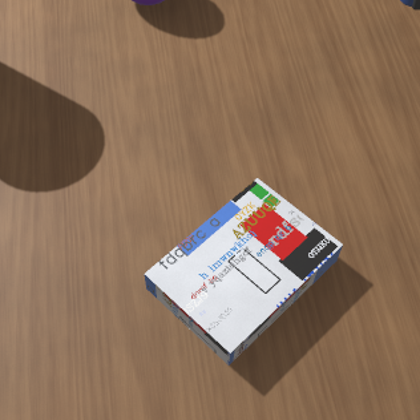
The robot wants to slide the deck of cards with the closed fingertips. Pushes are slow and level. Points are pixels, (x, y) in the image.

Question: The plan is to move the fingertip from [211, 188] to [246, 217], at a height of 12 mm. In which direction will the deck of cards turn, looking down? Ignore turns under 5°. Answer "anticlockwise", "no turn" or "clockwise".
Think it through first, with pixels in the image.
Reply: In the image, it goes mostly right.
The center of mass is at [243, 266].
The push's line passes above the center of mass.
Pushing right, above the center of mass, turns it clockwise.
Answer: clockwise
